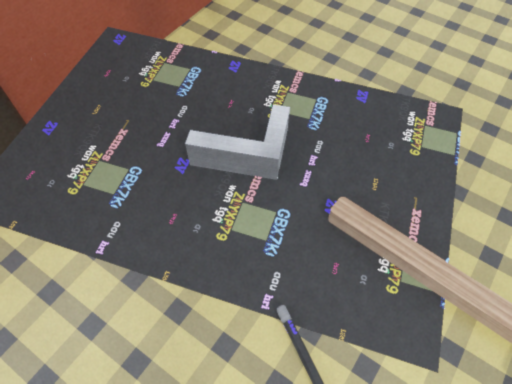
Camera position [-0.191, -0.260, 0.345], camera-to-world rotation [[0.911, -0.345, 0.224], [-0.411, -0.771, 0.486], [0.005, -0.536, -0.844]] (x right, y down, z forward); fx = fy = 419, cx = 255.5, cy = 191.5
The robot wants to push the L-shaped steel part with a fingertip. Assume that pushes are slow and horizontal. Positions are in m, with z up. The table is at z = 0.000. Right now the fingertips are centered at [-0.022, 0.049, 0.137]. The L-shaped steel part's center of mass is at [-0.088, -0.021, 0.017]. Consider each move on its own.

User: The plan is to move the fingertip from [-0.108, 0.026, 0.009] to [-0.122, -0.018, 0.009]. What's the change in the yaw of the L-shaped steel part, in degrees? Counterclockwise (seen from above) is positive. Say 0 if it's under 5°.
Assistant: 24

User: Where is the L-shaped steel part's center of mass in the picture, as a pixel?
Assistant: [249, 148]

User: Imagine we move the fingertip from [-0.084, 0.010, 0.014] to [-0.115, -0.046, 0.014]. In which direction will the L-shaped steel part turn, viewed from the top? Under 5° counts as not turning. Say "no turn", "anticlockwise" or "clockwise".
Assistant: anticlockwise

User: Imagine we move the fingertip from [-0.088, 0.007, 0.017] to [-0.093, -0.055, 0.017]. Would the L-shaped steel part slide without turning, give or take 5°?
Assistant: No.

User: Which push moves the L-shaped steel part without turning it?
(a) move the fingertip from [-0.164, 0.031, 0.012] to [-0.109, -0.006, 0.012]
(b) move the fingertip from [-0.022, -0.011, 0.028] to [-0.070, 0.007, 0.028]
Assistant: (a)

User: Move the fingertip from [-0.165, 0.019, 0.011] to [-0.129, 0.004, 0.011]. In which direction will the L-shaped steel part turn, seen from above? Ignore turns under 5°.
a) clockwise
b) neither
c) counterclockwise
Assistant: b
